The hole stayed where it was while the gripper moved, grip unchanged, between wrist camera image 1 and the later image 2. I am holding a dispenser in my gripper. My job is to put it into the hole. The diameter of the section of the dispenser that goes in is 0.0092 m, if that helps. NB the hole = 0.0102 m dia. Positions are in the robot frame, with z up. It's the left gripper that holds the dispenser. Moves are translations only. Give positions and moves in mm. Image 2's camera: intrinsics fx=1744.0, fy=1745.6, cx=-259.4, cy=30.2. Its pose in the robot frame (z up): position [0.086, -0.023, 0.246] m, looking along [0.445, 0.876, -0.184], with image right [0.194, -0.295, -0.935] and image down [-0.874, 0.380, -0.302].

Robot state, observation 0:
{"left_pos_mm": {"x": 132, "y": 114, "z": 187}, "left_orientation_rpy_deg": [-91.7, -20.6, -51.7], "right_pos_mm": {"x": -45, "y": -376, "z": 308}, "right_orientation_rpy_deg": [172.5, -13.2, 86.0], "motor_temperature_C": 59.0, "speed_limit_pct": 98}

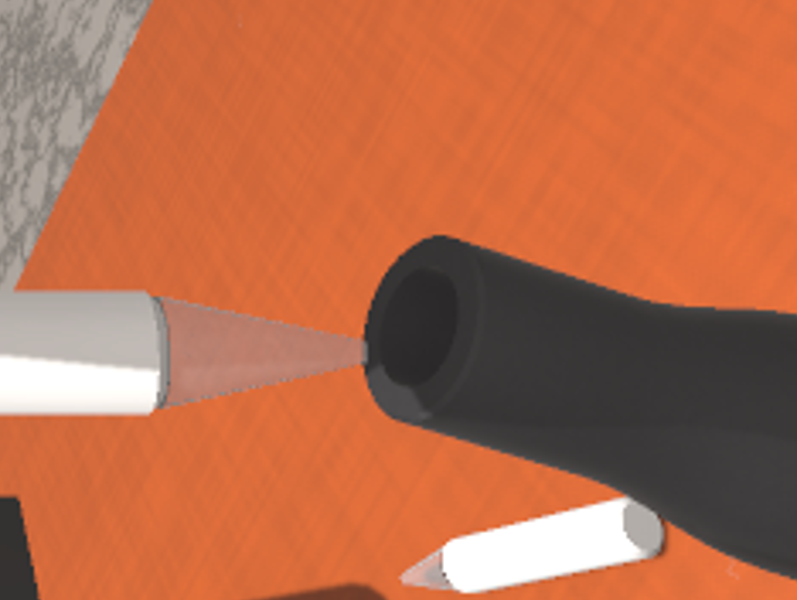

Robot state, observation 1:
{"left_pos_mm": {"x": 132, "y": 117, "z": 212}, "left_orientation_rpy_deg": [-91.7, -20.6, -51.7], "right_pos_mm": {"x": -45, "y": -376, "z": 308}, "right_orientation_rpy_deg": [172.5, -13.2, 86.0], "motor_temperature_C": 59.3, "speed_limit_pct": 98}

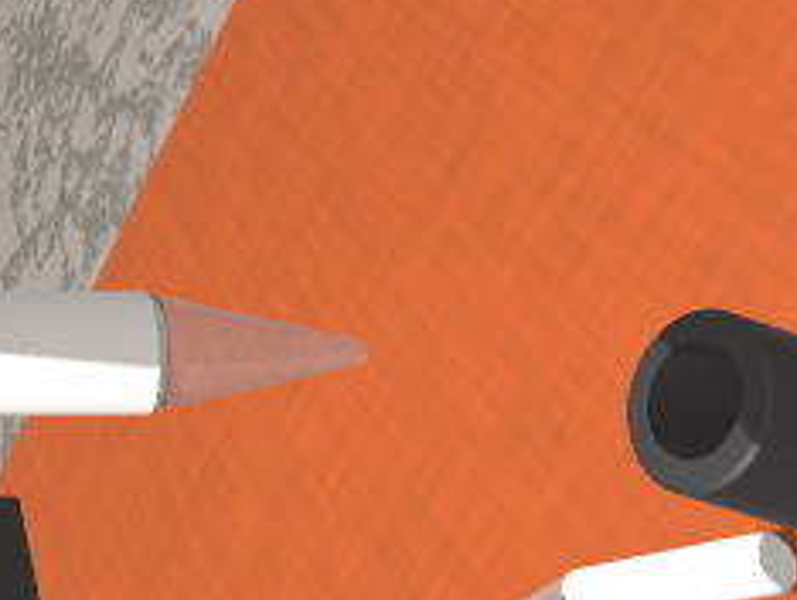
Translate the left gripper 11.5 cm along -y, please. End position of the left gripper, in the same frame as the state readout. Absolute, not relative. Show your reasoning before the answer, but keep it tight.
Now at {"x": 132, "y": 117, "z": 212}
Move by {"x": 0, "y": -115, "z": 0}
x: 132 + 0 = 132
y: 117 - 115 = 2
z: 212 + 0 = 212
=> {"x": 132, "y": 2, "z": 212}
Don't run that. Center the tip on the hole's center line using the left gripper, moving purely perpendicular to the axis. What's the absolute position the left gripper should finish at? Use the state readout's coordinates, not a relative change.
{"x": 134, "y": 110, "z": 212}
